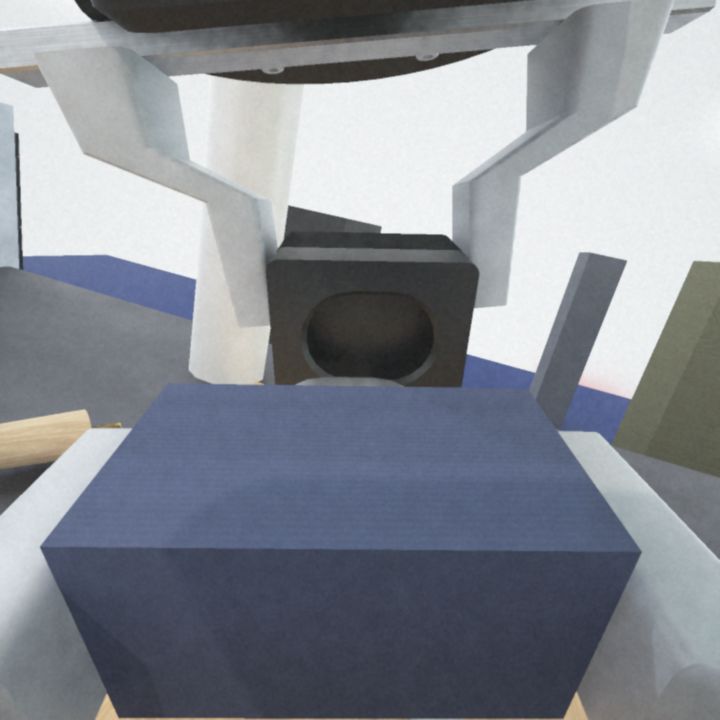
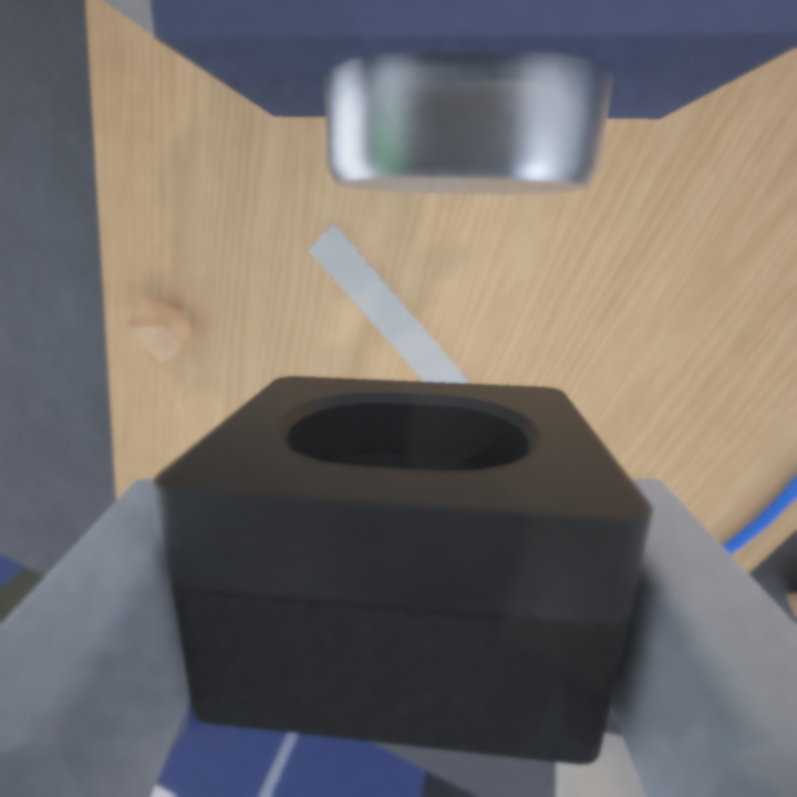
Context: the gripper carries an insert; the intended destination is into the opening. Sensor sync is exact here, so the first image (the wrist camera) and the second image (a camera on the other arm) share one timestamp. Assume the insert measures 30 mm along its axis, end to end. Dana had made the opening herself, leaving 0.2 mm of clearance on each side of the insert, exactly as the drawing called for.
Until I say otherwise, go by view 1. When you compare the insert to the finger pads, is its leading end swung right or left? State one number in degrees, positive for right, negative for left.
0.6

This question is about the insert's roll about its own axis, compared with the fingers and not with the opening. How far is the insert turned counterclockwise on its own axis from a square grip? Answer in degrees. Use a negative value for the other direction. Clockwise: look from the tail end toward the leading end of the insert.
0.0

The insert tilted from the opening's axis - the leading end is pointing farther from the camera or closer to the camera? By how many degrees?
1.1 deg farther

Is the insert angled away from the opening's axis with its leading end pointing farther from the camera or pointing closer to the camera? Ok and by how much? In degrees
1.1 deg farther

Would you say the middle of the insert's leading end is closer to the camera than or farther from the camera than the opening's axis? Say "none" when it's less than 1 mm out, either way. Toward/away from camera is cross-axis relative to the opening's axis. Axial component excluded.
farther

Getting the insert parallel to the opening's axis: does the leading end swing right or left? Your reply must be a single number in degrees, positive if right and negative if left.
-0.6

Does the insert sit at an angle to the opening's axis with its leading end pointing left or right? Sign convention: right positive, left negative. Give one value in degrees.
0.6

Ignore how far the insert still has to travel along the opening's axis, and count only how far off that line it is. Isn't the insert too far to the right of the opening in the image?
No

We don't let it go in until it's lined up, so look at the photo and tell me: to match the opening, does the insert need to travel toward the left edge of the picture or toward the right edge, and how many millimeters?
Toward the right edge, 4.0 mm

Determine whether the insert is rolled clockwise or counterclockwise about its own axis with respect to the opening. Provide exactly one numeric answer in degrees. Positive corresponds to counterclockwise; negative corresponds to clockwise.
0.0

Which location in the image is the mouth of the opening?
(370, 342)

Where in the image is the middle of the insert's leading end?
(349, 427)

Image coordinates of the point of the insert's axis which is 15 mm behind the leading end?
(347, 507)

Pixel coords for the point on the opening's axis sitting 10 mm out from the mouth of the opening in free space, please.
(373, 368)

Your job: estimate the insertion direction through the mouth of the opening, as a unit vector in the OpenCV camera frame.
[-0.02, -0.47, 0.88]

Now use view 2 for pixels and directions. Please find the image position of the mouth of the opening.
(407, 423)

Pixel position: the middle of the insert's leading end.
(457, 187)

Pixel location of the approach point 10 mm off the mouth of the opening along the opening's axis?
(409, 323)

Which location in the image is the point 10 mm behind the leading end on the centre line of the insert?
(466, 55)

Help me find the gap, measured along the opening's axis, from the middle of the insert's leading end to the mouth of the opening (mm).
21.9

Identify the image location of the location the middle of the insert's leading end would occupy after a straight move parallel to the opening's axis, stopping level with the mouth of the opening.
(446, 415)

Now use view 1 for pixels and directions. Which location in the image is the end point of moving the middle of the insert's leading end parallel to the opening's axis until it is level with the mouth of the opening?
(349, 356)
